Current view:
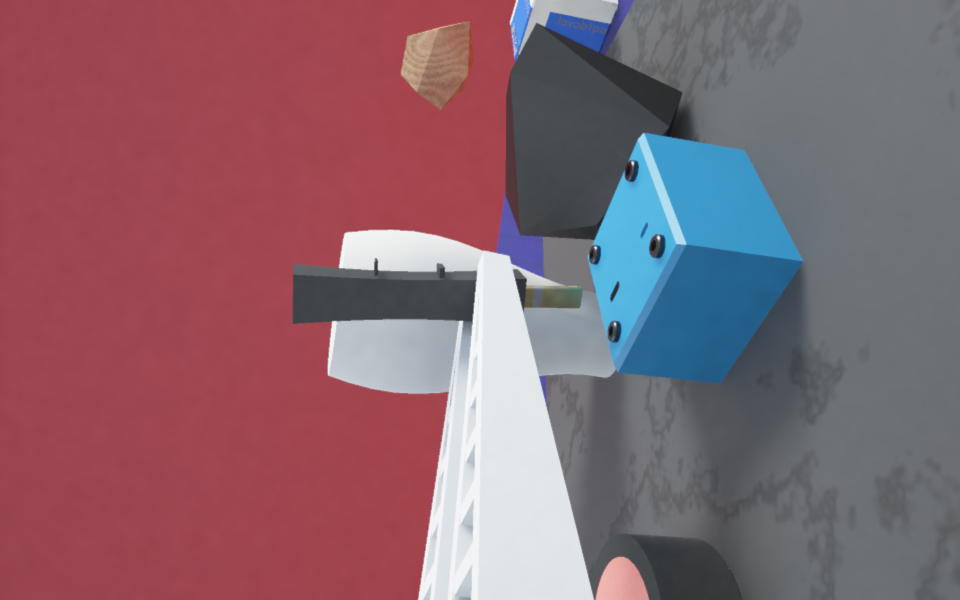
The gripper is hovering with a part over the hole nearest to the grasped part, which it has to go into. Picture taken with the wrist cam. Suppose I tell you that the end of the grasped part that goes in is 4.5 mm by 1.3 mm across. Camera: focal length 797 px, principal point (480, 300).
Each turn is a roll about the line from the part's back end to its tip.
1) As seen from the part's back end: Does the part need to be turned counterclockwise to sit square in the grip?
no
